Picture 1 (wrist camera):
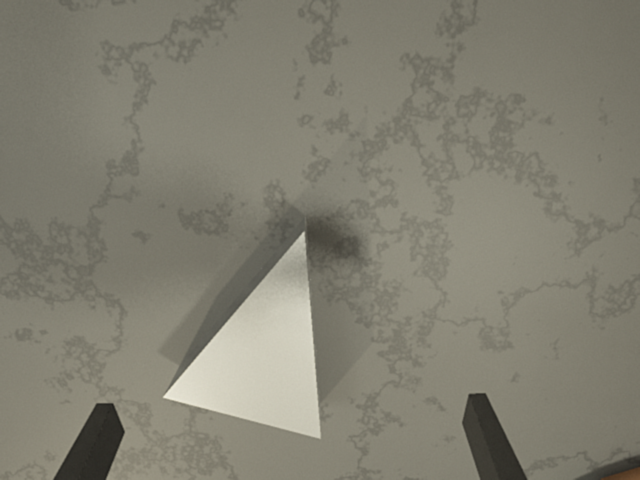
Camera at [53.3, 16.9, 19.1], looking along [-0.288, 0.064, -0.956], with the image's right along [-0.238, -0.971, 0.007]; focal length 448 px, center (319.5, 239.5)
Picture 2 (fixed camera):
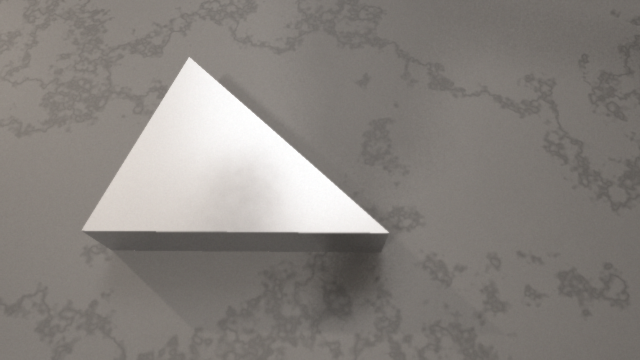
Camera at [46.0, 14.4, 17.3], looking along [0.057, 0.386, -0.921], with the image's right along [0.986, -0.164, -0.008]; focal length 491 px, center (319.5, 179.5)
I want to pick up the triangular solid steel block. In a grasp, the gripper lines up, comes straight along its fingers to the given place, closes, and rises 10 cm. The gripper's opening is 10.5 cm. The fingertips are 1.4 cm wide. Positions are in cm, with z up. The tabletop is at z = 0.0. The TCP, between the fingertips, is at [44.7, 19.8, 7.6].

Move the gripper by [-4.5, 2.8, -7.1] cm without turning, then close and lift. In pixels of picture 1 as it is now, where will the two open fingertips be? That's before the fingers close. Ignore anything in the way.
[160, 406] and [375, 400]

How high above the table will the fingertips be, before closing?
0.6 cm

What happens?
It slips out of the fingers as they lift.

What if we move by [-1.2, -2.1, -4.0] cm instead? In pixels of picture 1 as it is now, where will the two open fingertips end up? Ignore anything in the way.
[223, 364] and [490, 357]

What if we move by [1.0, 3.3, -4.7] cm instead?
[83, 335] and [343, 328]

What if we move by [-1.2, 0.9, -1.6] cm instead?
[127, 420] and [431, 412]

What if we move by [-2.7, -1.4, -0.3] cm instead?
[193, 472] and [516, 464]

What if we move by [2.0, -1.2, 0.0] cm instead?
[132, 352] and [496, 342]

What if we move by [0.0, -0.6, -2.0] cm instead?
[161, 375] and [465, 367]
